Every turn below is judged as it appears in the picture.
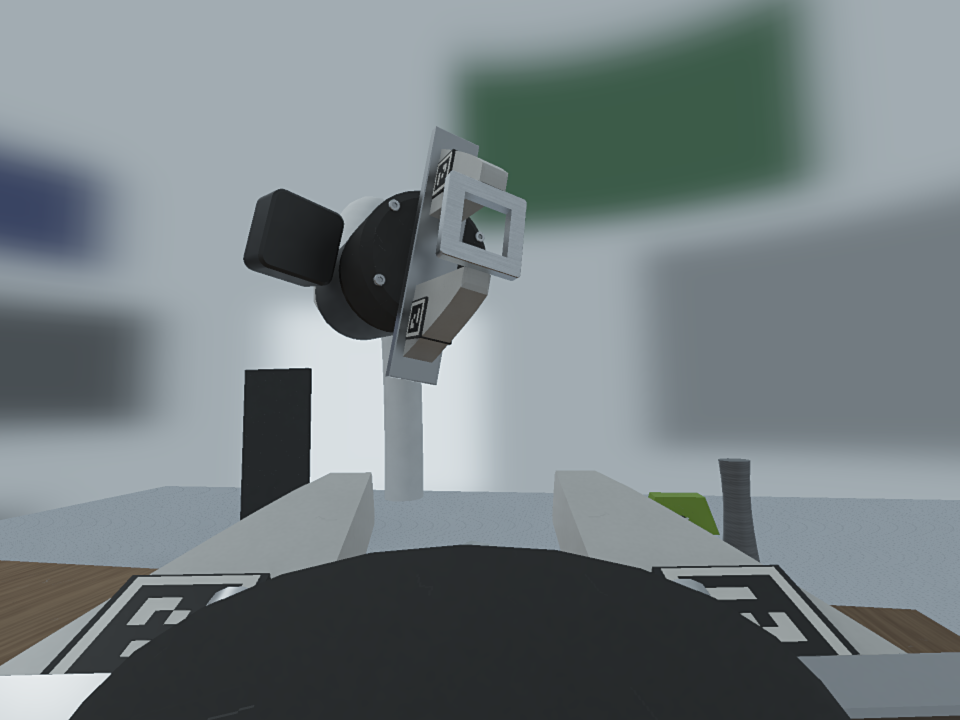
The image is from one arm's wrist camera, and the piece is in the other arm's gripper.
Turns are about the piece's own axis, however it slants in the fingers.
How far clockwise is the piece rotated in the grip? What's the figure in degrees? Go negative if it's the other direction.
0
